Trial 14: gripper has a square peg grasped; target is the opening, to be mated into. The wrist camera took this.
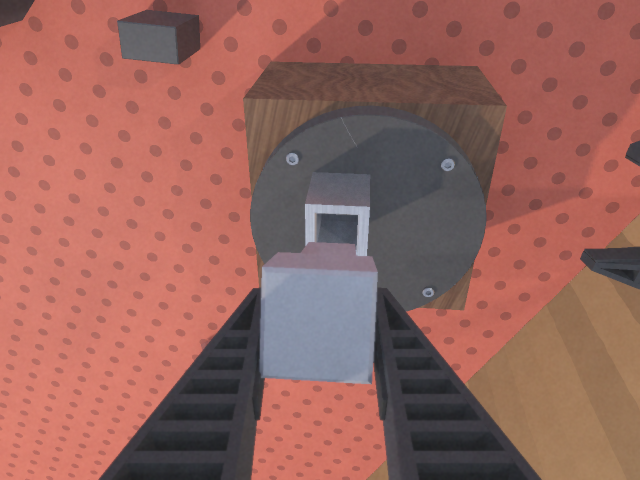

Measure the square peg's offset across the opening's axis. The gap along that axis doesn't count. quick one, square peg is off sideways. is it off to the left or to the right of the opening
to the left
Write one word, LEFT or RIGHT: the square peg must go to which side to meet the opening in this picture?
RIGHT
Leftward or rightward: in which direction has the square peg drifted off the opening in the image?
Leftward
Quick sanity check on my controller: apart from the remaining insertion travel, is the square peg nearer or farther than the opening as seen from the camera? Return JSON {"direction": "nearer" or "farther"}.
{"direction": "nearer"}
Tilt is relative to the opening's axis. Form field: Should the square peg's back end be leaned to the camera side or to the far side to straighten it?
The back end should be leaned 27° to the far side.
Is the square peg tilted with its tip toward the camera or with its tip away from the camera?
It's tilted 27° with its tip away from the camera.
